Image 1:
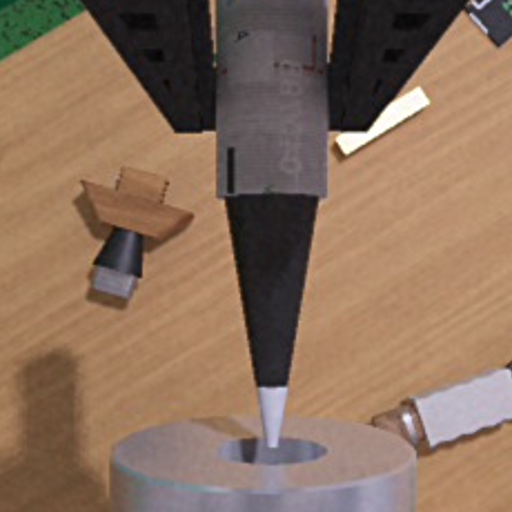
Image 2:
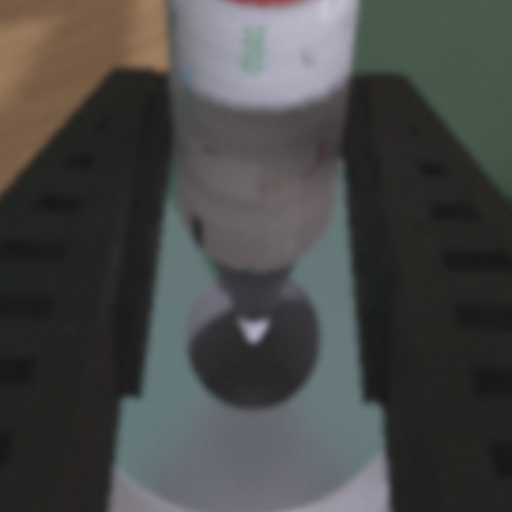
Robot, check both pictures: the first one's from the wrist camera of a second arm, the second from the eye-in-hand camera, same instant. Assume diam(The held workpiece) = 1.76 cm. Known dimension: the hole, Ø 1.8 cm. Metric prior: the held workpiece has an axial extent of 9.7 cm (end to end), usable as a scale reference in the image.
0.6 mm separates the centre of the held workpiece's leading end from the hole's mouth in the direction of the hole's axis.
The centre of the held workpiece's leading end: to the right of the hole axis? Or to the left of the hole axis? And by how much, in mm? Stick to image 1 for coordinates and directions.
0.0 mm

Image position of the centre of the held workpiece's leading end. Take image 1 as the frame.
(271, 446)

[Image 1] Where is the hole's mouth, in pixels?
(271, 449)

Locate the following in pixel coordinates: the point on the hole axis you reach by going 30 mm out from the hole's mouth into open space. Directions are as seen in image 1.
(271, 264)

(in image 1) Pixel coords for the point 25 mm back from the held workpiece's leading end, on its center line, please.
(271, 291)

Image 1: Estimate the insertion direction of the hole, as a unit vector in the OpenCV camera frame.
[0.00, 1.00, 0.07]

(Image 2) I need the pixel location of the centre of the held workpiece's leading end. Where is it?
(253, 333)

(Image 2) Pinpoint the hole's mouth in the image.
(253, 335)

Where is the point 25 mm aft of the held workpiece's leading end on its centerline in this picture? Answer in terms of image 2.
(255, 249)

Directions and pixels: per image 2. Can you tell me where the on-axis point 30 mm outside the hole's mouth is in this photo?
(255, 232)

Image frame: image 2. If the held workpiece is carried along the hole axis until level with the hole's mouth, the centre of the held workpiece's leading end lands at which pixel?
(253, 335)

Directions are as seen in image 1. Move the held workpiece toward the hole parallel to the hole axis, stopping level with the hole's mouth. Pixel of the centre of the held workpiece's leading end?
(271, 449)
